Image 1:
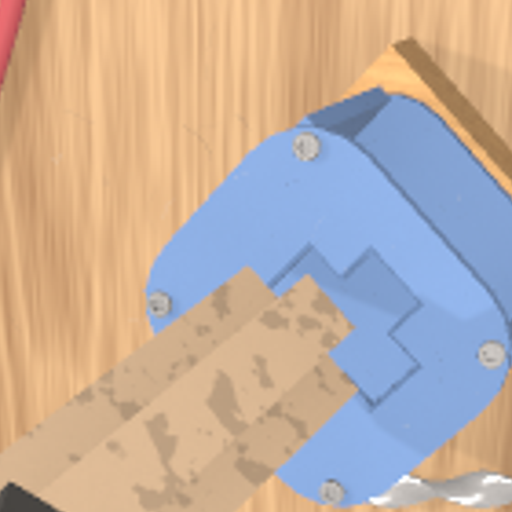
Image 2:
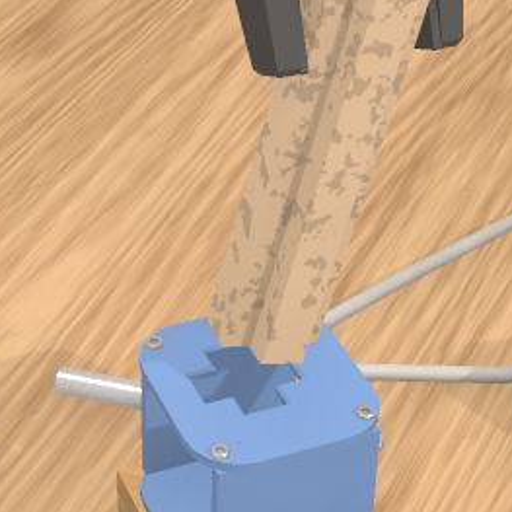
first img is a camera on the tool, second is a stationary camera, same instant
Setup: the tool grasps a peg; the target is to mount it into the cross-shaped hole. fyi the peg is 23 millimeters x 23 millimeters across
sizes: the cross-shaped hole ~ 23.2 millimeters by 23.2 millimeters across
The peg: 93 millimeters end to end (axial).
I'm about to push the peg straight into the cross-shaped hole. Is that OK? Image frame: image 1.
No. Tilt the peg's tail end 10° right and 10° up in the image, pivoting on its leading end. Move the peg 3.7 mm right and 1.0 mm down in the image. Then slide it straight in.
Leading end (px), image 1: (284,346)
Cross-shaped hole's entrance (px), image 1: (339,329)
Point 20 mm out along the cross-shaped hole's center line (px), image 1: (295,367)
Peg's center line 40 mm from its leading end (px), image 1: (124,485)
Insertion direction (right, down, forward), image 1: [0.33, -0.42, 0.85]
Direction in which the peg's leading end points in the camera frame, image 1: [0.48, -0.54, 0.69]
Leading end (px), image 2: (261,332)
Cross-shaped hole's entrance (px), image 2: (245,375)
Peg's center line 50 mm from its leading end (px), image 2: (322,135)
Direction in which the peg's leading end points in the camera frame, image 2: [-0.27, 0.85, 0.46]
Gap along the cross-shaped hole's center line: 14.2 mm
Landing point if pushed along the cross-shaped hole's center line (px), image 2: (259,382)
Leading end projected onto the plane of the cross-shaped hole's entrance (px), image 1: (316,320)
